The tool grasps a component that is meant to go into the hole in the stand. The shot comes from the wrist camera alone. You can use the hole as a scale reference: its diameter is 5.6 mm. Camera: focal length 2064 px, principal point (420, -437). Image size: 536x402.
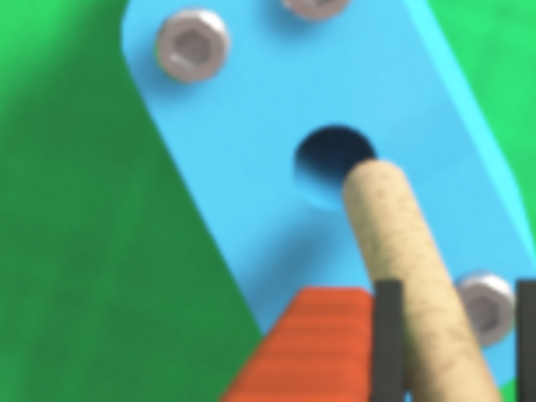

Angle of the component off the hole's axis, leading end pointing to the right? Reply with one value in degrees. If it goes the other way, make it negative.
-6

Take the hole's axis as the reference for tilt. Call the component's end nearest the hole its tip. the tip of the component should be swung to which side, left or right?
right

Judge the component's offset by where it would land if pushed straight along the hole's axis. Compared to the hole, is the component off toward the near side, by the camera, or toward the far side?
Toward the far side, 1 mm.

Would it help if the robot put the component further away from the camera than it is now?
No

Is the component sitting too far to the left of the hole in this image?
No
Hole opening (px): (335, 166)
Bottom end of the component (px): (374, 192)
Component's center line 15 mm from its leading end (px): (413, 290)
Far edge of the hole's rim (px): (337, 209)
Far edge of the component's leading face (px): (376, 224)
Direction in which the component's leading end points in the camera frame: [-0.16, -0.06, 0.98]
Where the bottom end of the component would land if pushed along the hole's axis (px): (373, 174)
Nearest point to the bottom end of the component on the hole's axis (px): (335, 184)
